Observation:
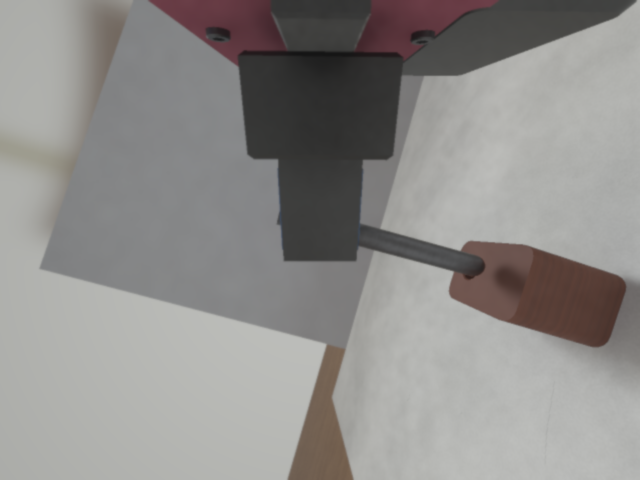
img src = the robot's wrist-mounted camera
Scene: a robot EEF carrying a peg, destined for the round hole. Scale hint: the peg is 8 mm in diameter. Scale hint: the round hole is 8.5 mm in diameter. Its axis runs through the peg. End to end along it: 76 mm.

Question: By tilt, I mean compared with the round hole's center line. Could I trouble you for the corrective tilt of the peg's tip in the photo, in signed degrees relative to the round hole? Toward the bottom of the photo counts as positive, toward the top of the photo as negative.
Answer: +2°
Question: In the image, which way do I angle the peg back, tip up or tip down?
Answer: Tip down
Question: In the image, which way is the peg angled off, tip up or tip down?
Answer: Tip up
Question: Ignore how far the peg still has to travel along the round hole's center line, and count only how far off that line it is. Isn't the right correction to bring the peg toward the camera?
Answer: No
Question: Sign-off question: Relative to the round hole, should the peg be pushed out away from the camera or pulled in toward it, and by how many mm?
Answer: Out away from the camera, 12.0 mm
